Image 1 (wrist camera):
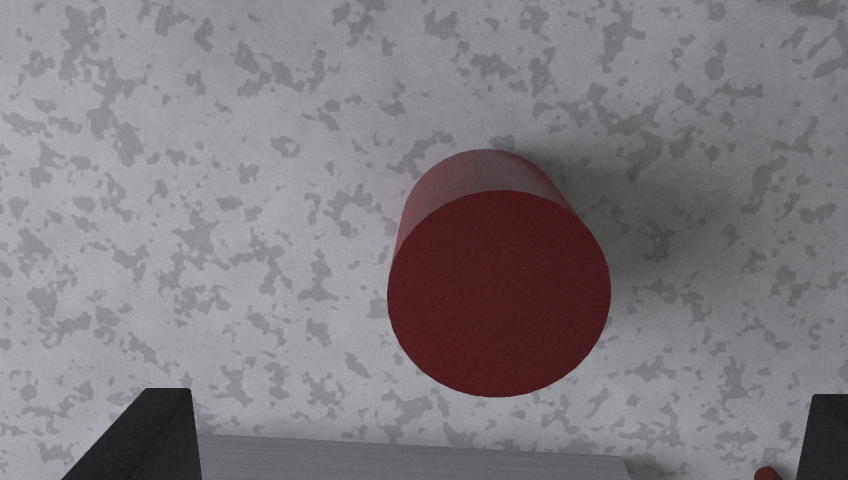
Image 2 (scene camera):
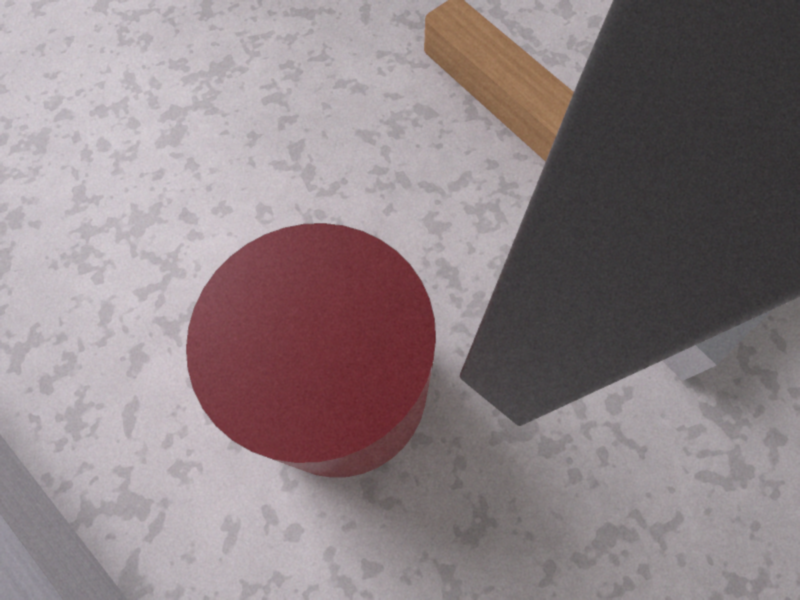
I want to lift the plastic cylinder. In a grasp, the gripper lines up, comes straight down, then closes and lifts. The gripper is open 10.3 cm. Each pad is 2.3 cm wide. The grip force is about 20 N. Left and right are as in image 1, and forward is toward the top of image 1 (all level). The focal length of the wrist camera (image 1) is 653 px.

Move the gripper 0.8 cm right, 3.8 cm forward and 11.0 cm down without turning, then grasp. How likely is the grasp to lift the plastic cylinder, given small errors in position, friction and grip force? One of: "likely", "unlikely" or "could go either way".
unlikely

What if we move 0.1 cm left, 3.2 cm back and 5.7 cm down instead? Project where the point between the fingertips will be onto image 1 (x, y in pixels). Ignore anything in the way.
[470, 424]

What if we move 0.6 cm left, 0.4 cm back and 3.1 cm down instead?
[454, 379]

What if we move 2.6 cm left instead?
[342, 448]
